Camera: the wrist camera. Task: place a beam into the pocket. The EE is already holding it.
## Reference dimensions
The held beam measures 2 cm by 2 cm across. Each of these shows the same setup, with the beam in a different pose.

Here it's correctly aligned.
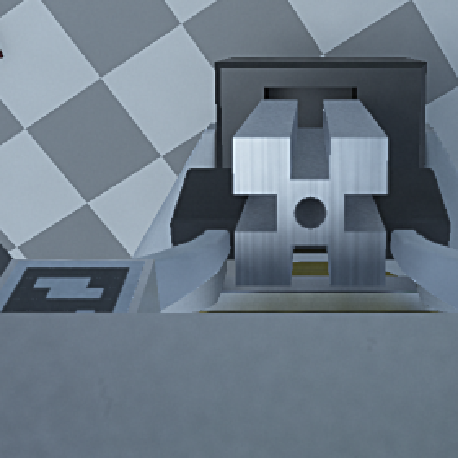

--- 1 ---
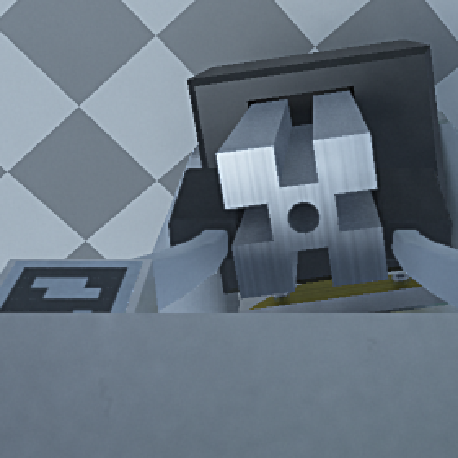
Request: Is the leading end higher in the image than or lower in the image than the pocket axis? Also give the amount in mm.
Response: 0.2 mm higher
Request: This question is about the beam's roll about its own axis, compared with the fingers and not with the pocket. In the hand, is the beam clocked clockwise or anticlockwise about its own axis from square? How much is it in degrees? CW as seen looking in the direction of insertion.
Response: 8° anticlockwise
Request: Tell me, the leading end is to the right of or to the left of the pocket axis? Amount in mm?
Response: 0.1 mm left
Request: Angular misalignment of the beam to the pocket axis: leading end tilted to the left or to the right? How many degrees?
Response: 0°
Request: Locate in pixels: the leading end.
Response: (307, 145)
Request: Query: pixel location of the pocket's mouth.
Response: (307, 146)
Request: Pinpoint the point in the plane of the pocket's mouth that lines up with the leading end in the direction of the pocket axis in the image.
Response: (307, 145)
